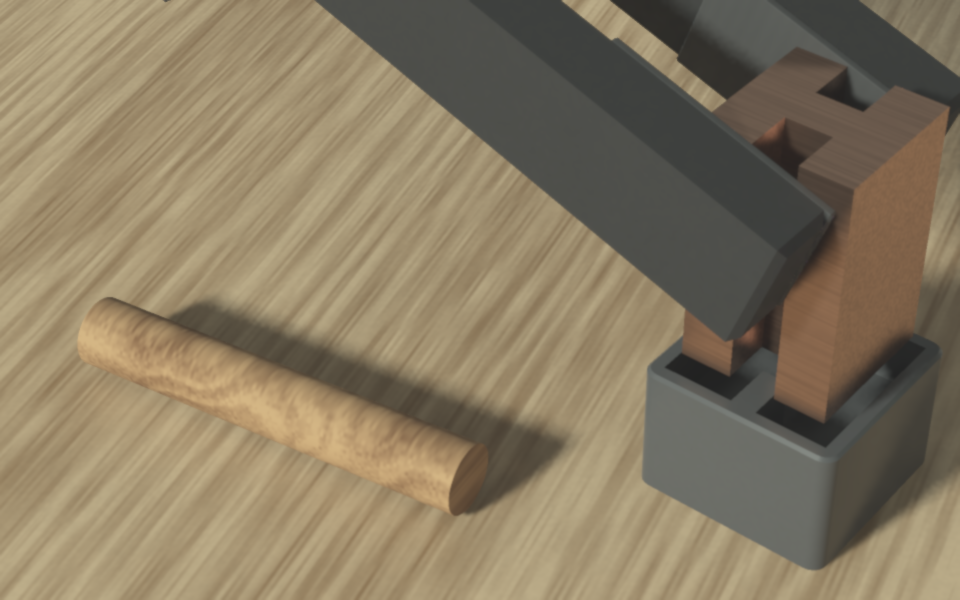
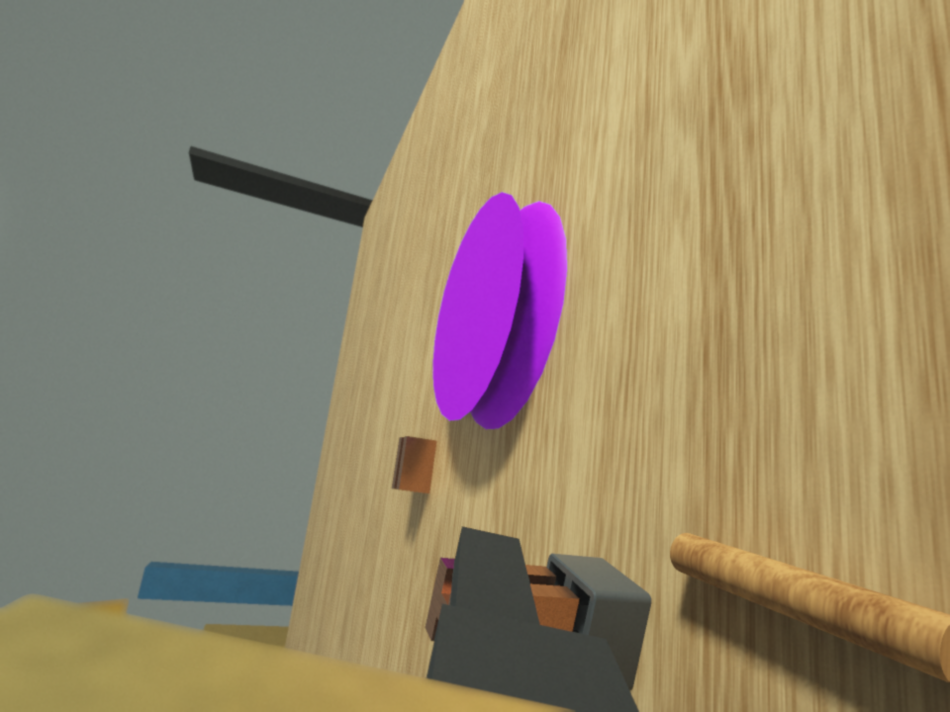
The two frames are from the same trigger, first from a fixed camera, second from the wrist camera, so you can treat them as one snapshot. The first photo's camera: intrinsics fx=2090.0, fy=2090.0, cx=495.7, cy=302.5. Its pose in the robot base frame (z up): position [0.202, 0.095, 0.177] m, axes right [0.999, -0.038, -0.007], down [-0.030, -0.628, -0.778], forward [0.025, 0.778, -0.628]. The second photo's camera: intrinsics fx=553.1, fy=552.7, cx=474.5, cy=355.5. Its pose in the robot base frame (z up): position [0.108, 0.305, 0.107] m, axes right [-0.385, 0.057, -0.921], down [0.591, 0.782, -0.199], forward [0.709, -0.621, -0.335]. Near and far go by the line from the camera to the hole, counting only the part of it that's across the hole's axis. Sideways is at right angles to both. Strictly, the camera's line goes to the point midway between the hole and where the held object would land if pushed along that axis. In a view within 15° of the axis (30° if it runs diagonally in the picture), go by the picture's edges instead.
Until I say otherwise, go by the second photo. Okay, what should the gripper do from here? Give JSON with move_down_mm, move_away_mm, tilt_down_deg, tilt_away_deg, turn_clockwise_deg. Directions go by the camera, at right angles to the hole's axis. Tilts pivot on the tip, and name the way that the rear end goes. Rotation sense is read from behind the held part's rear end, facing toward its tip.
{"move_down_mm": 0.0, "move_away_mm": -0.1, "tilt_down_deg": 0, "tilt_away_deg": 0, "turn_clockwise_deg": 0}
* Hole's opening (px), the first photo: [795, 357]
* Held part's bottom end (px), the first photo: [797, 344]
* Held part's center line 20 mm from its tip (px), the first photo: [814, 198]
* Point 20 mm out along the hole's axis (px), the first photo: [811, 213]
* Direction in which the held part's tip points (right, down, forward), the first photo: [0.00, 0.78, 0.63]
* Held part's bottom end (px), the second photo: [553, 616]
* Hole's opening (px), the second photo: [560, 616]
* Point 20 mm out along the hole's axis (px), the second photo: [490, 613]
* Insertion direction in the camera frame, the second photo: [0.92, 0.20, 0.33]
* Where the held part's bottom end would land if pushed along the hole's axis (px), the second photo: [560, 616]
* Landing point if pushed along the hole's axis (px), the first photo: [796, 358]
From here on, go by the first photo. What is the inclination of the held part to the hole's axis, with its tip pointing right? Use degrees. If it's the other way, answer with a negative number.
0
